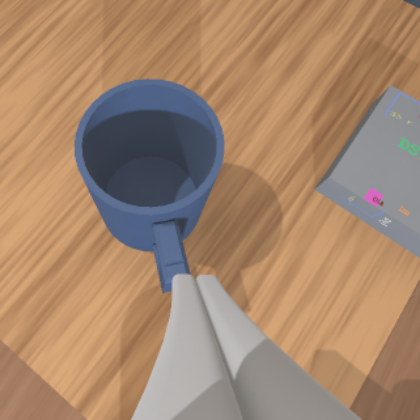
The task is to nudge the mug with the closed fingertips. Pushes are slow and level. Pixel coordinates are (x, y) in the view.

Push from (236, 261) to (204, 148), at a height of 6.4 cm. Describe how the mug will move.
It slides, and turns counterclockwise by about 30° (seen from above).
